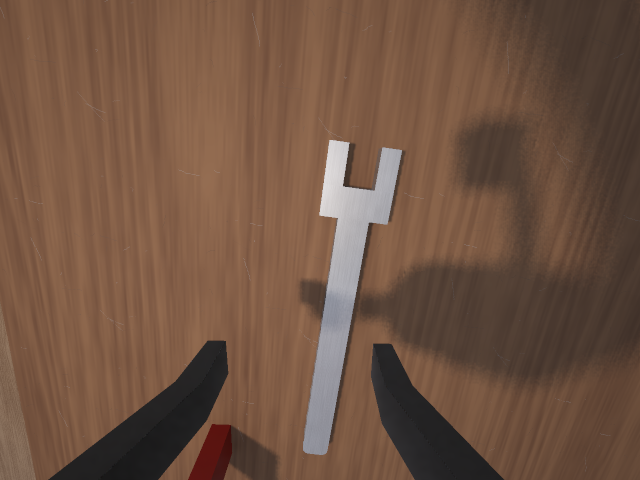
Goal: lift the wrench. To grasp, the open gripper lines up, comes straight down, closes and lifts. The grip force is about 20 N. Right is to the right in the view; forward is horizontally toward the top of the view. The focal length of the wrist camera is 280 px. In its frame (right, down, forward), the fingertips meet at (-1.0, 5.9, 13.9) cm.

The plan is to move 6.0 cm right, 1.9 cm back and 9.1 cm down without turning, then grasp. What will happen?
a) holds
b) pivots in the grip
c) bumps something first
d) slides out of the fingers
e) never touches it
c

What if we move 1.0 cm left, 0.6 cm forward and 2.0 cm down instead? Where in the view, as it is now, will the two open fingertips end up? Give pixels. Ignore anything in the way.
(220, 325) and (349, 328)

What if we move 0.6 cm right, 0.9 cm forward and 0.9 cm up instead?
(232, 354) and (389, 357)
